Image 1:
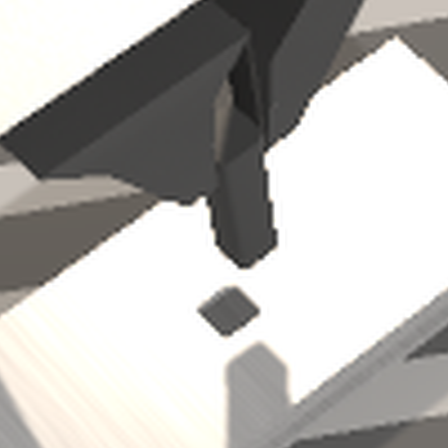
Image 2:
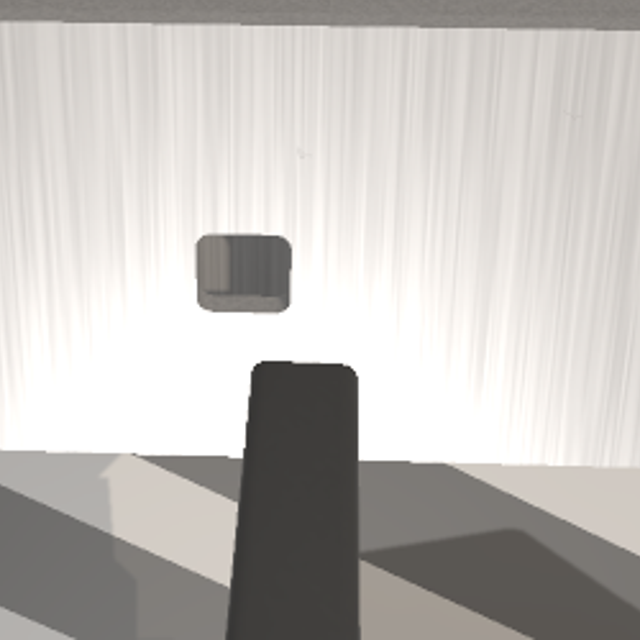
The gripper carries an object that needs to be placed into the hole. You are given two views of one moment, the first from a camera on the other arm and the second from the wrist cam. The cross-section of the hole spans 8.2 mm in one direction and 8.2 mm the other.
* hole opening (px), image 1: x=228, y=310
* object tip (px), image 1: x=246, y=243
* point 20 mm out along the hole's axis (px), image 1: x=219, y=245
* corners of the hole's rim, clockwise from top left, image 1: x=193, y=308, x=232, y=280, x=263, y=312, x=224, y=341
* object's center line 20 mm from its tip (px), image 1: x=234, y=174
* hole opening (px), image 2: x=243, y=274
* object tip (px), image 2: x=304, y=404
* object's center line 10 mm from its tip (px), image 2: x=299, y=513
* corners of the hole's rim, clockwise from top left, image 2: x=195, y=233, x=291, y=235, x=290, y=313, x=197, y=311
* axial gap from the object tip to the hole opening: 15 mm
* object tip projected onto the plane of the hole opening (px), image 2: x=302, y=274
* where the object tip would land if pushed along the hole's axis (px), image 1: x=252, y=292
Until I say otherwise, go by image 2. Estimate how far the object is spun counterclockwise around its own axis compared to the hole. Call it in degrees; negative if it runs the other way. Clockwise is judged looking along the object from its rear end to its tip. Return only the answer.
1
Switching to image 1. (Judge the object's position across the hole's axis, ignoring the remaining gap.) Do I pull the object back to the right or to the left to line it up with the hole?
left
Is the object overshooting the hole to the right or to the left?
right
